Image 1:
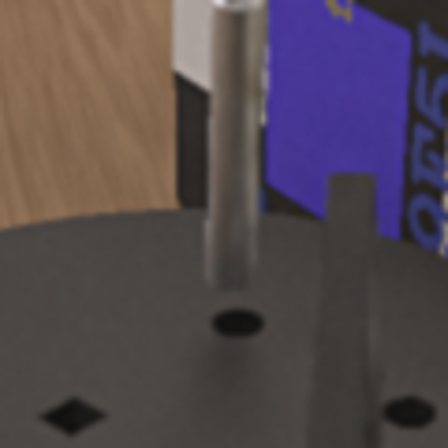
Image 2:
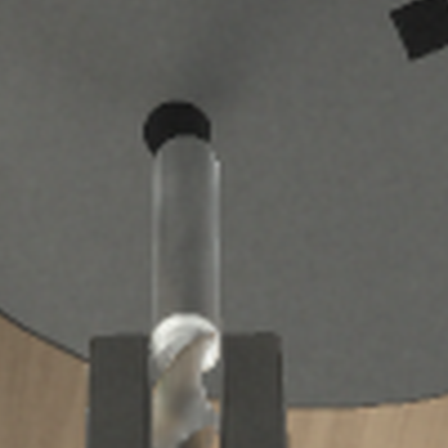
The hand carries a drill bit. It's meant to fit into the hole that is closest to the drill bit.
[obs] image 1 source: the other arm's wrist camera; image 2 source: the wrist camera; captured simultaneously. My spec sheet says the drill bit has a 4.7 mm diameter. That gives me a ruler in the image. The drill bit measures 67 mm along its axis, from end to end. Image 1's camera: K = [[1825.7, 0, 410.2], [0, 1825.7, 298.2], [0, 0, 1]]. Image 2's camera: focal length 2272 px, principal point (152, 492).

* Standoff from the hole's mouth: 5.0 mm
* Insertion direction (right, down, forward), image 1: [-0.05, 0.85, 0.53]
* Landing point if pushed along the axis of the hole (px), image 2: (185, 132)
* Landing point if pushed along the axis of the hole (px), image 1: (231, 324)
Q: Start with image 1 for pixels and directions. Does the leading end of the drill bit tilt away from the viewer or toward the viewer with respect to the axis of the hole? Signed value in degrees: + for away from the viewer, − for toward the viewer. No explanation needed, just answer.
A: 2.0
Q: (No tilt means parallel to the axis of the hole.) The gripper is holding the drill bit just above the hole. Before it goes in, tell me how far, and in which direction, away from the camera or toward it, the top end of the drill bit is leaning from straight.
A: 2.0 degrees, toward the camera
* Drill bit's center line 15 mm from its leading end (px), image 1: (235, 145)
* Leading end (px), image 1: (231, 281)
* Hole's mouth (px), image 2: (177, 132)
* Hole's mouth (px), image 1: (237, 323)
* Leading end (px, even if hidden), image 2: (185, 161)
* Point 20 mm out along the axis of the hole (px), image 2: (178, 253)
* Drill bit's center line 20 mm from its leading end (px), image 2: (186, 278)
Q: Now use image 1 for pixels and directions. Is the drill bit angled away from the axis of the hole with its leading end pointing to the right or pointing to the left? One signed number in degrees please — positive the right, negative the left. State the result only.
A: -1.2
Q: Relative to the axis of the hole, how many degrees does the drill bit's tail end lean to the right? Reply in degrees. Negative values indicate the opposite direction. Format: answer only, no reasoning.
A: 1.2
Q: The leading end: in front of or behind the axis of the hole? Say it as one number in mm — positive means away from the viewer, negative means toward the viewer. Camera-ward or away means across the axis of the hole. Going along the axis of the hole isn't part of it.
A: -0.2
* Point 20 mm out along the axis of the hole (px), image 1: (238, 142)
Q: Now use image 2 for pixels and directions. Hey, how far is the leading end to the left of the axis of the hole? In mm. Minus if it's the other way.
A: -0.6
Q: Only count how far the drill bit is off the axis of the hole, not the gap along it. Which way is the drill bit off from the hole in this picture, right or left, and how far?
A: Right, 0.6 mm
